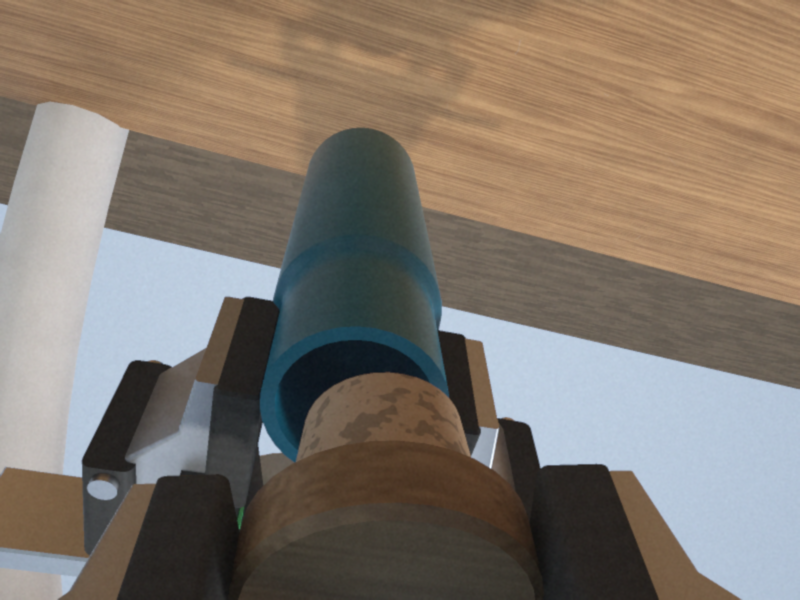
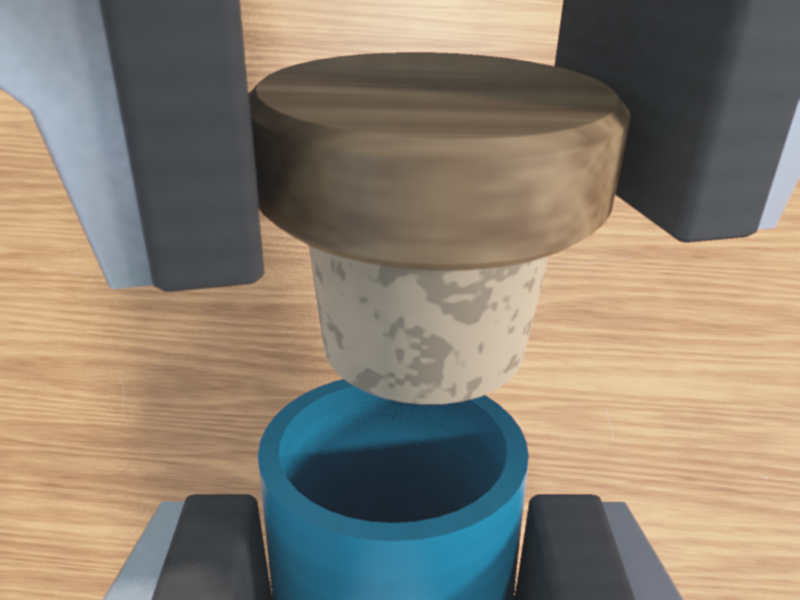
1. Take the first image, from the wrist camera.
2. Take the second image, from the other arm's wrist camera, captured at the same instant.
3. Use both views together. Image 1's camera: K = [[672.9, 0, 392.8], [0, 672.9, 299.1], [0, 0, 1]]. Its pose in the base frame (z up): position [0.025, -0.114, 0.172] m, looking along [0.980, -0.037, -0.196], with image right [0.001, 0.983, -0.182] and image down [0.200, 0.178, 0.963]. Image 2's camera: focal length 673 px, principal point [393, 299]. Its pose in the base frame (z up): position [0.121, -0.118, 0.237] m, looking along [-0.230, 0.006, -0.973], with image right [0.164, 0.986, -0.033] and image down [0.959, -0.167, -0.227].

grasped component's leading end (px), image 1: [383, 433]
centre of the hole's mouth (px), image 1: [355, 408]
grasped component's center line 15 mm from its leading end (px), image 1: [385, 534]
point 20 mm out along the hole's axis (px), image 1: [352, 515]
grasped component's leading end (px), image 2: [423, 340]
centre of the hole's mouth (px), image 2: [393, 441]
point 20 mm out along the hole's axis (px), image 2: [393, 251]
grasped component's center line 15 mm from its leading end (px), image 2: [430, 196]
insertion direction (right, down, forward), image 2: [0.00, 0.91, 0.42]
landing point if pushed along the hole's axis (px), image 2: [421, 419]
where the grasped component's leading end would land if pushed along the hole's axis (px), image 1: [381, 389]
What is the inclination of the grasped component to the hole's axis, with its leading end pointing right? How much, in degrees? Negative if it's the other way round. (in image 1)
0.2
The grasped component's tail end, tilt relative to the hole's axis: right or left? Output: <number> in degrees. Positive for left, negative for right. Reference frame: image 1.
0.2
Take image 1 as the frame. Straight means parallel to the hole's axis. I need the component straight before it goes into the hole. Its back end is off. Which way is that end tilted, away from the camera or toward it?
Away from the camera.
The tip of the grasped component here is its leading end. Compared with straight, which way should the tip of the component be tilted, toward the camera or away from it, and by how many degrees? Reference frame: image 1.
Away from the camera, 5.8°
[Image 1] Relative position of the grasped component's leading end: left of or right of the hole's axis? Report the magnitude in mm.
3.7 mm right
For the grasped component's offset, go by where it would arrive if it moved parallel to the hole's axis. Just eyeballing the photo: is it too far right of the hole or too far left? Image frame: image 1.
It's too far right.
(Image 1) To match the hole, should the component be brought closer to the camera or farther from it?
Farther
